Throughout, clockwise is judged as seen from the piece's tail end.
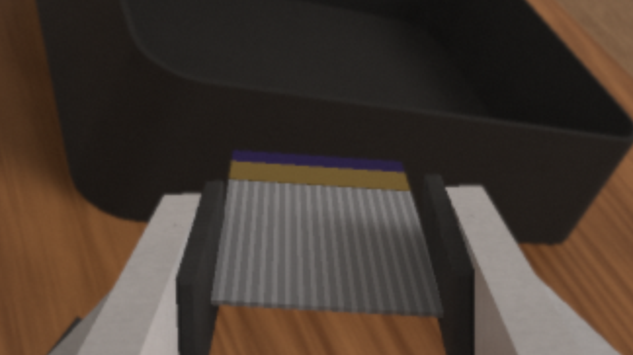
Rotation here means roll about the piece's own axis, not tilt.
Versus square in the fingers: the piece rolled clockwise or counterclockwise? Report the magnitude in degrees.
6° clockwise

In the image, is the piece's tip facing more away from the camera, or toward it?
away
